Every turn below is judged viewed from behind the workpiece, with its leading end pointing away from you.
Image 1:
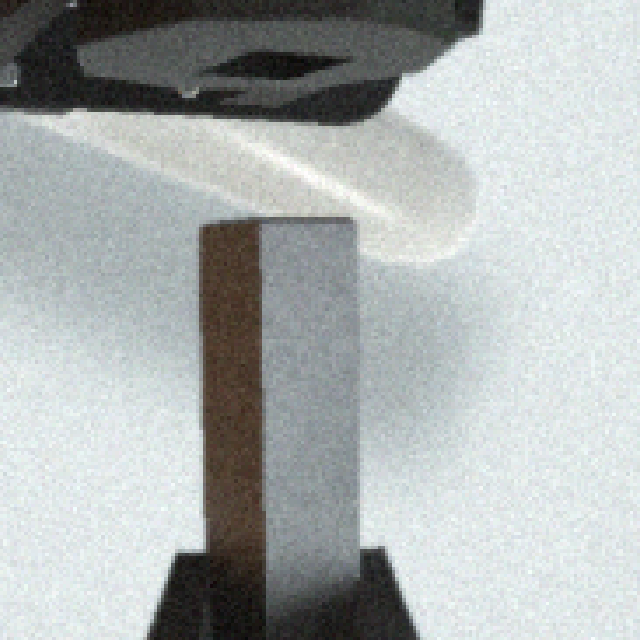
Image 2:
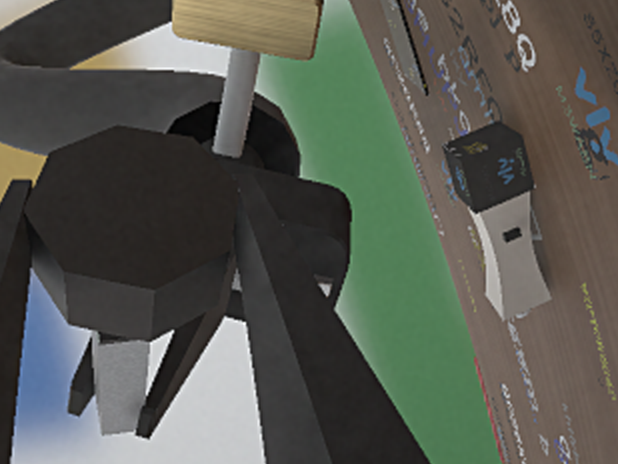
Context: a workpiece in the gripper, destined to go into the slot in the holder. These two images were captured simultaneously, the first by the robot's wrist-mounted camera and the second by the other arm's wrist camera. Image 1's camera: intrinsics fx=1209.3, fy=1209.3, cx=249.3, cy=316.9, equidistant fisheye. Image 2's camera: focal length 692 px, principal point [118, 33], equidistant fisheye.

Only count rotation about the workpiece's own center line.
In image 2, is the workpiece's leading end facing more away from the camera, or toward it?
toward
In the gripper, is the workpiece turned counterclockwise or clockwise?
clockwise
